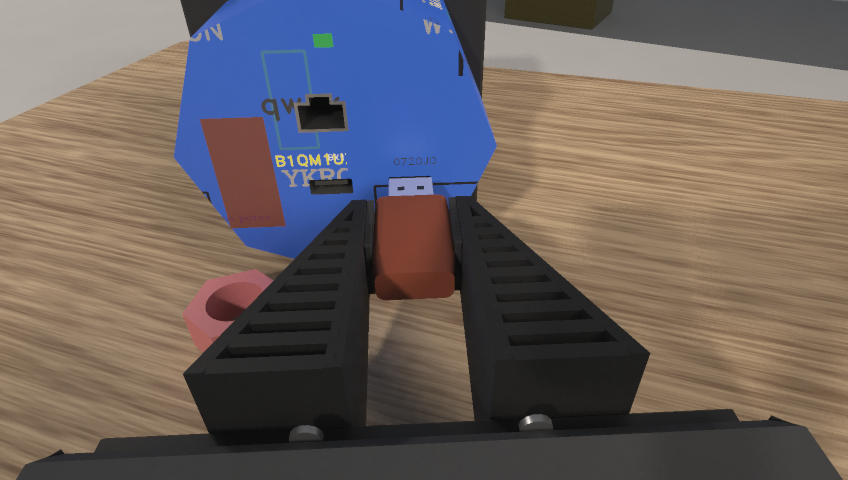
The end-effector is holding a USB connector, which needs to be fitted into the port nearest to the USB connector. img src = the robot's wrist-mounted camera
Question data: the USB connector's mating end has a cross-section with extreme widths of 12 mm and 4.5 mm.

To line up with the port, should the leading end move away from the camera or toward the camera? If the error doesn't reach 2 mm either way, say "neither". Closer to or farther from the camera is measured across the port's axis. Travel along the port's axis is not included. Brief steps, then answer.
Leading end at (410, 184), port at (409, 183)
Gap along the axis ≈ 6.3 mm
Pushed straight in, it lands at (409, 173)
Its miss has a component of 10.7 px toward the camera
Scale that way ≈ 2.96 px/mm
Offset = 10.7 / 2.96 = 3.6 mm
Answer: Away

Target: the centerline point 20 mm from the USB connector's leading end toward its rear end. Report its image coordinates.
(412, 225)

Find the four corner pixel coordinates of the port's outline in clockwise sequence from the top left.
(388, 177), (431, 175), (431, 190), (389, 191)

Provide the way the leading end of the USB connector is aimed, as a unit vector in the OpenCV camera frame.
[-0.04, -0.60, 0.80]

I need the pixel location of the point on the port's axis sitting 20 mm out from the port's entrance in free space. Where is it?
(411, 222)

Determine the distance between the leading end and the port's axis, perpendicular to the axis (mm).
3.6
